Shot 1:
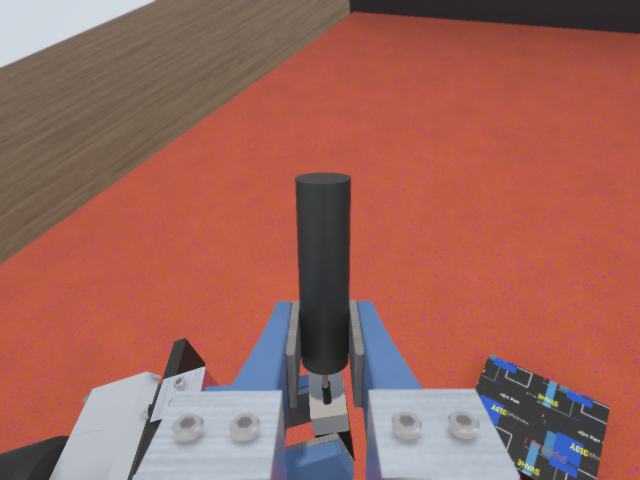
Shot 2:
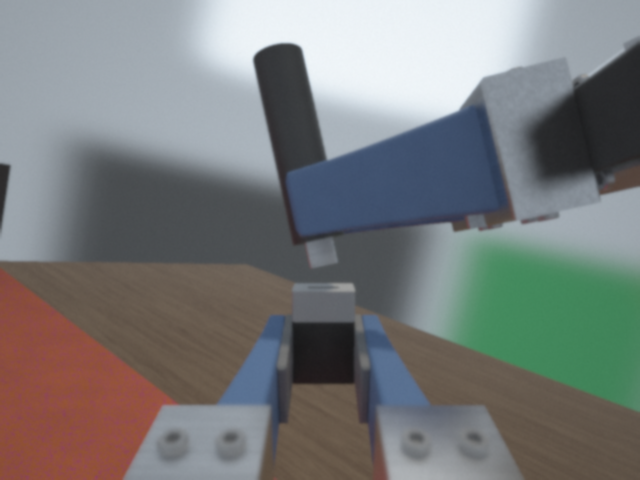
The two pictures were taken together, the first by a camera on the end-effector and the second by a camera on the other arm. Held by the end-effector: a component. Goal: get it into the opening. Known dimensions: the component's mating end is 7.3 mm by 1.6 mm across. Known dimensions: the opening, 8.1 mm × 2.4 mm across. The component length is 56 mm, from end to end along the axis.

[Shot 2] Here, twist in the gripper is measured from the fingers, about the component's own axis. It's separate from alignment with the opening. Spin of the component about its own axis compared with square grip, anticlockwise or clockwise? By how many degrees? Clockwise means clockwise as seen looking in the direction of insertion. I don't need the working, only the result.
0°
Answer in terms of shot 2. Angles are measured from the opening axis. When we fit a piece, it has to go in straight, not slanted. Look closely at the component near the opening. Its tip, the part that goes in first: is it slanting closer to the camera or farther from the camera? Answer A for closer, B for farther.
A
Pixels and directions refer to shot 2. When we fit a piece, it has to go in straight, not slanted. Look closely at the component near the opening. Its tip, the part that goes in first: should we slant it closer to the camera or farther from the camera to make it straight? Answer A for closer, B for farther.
B
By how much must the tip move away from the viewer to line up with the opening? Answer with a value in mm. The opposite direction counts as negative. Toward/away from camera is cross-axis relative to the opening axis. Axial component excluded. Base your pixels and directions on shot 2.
-0.3
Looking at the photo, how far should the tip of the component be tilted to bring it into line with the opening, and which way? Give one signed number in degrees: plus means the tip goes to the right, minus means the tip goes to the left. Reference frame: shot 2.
-12°
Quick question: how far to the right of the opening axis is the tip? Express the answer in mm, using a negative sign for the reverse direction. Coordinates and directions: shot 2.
0.1
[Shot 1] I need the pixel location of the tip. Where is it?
x=325, y=379
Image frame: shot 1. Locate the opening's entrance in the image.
x=326, y=392
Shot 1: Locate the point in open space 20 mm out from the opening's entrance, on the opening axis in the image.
x=316, y=343
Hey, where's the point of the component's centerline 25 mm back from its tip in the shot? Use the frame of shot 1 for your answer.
x=324, y=298
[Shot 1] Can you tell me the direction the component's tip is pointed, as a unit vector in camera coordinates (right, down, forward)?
[0.01, 0.94, 0.35]
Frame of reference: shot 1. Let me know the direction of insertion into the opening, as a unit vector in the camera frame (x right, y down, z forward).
[0.13, 0.83, 0.55]
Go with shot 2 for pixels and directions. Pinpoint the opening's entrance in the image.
x=323, y=287
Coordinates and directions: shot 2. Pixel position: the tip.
x=324, y=265
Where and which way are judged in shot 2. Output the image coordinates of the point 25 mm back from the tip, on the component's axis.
x=303, y=171
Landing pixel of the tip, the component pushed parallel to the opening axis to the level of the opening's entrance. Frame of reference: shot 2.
x=324, y=287
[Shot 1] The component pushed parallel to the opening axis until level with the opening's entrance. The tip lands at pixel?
x=327, y=392
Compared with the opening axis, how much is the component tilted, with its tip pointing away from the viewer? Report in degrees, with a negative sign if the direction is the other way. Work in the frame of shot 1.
-12
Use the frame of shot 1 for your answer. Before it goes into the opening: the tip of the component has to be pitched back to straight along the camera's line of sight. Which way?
Away from the lens
